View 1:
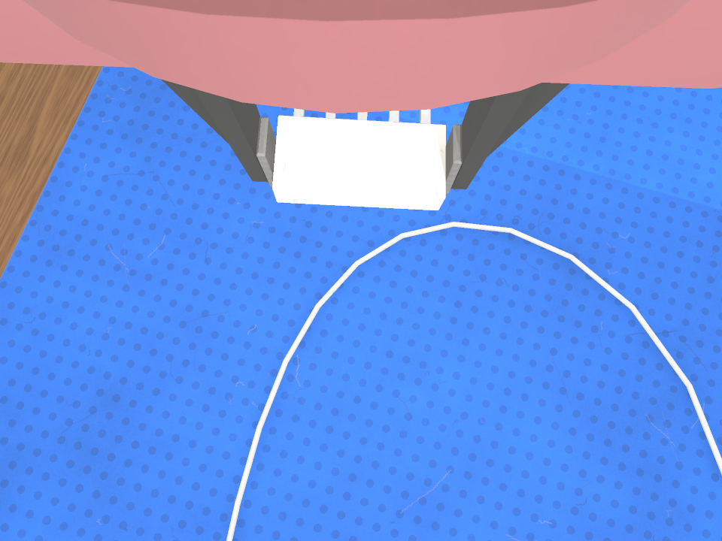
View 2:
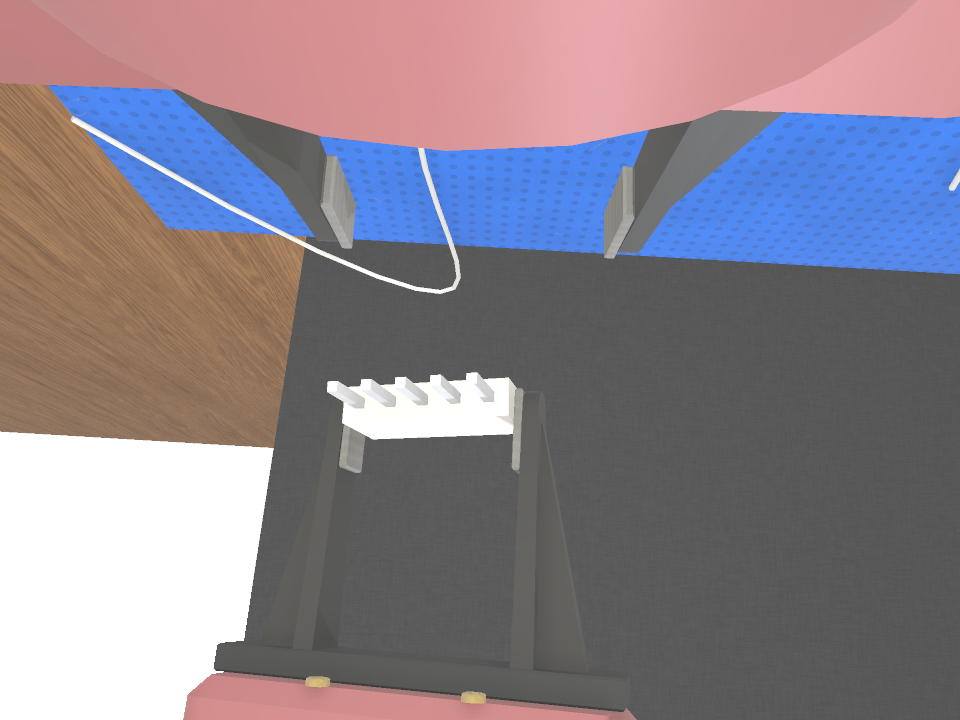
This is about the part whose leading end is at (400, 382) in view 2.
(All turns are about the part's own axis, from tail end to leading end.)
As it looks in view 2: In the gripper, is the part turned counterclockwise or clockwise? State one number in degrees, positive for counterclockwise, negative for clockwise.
2
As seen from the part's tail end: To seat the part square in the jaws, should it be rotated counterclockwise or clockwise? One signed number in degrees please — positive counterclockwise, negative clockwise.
2
